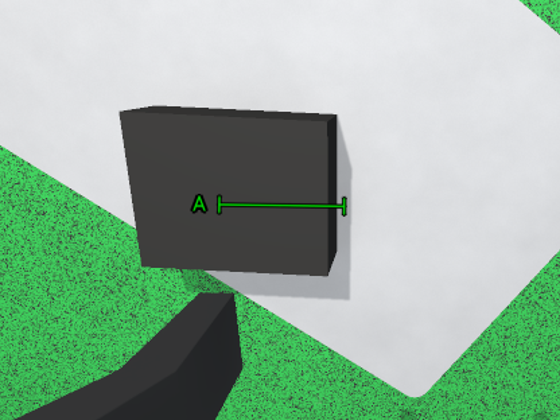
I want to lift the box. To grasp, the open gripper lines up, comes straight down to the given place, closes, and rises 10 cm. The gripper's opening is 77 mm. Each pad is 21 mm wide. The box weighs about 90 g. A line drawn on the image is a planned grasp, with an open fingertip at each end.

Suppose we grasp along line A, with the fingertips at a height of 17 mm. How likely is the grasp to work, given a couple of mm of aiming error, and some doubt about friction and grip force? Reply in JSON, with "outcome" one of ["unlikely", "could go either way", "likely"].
{"outcome": "unlikely"}
